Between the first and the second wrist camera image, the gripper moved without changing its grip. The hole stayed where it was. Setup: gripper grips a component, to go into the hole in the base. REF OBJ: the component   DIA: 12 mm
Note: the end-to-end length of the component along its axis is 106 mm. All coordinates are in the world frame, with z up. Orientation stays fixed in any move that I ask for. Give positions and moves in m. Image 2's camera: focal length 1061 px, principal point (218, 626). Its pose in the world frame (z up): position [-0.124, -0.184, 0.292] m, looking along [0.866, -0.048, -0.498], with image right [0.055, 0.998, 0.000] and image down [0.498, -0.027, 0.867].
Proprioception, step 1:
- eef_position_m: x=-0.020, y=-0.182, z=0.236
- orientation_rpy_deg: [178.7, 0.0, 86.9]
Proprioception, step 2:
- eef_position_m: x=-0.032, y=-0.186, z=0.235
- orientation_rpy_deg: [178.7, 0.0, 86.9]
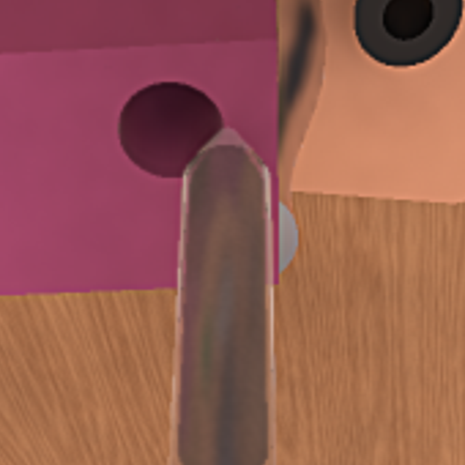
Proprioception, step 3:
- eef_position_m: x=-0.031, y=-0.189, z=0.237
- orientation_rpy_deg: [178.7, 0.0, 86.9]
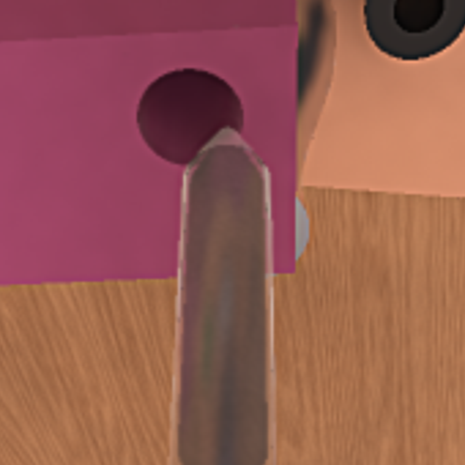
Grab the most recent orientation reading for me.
[178.7, 0.0, 86.9]

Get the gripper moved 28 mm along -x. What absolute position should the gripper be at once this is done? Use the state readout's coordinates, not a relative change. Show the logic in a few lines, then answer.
Now at x=-0.031, y=-0.189, z=0.237
Move by x=-0.028, y=0.000, z=0.000
x: -0.031 - 0.028 = -0.059
y: -0.189 + 0.000 = -0.189
z: 0.237 + 0.000 = 0.237
Final answer: x=-0.059, y=-0.189, z=0.237
